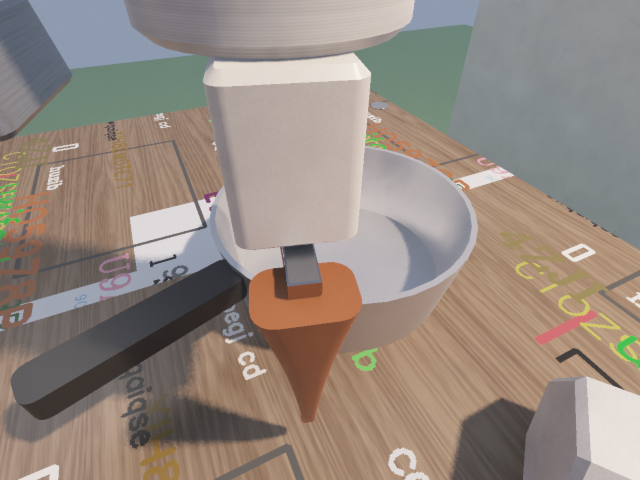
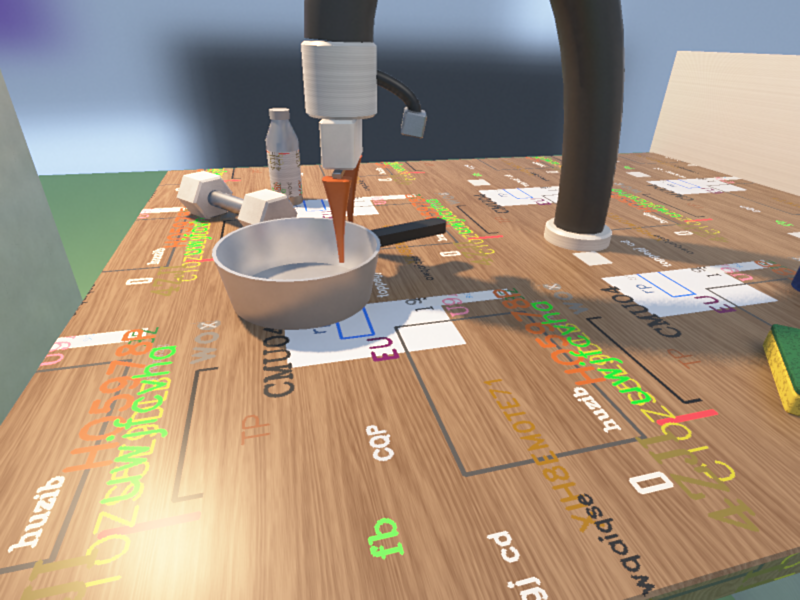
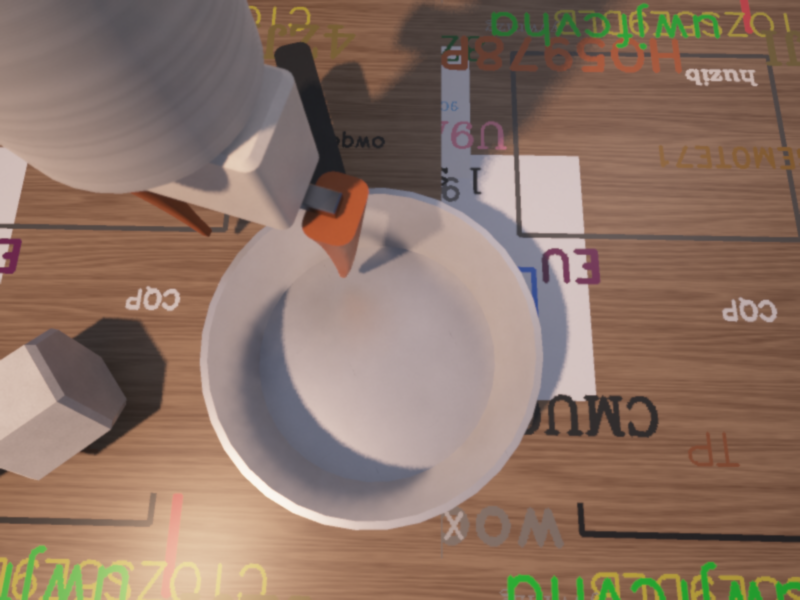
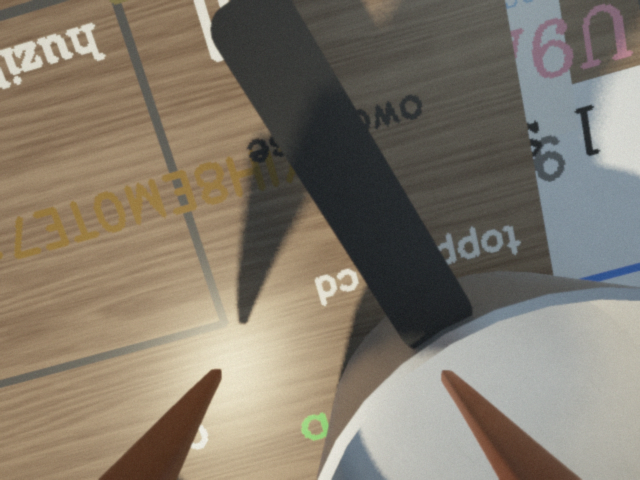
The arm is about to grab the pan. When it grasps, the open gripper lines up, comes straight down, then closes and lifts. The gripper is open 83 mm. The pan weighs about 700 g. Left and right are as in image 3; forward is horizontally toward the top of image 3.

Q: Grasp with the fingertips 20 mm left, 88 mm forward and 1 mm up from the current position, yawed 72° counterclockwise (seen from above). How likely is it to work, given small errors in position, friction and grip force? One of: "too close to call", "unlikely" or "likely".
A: unlikely
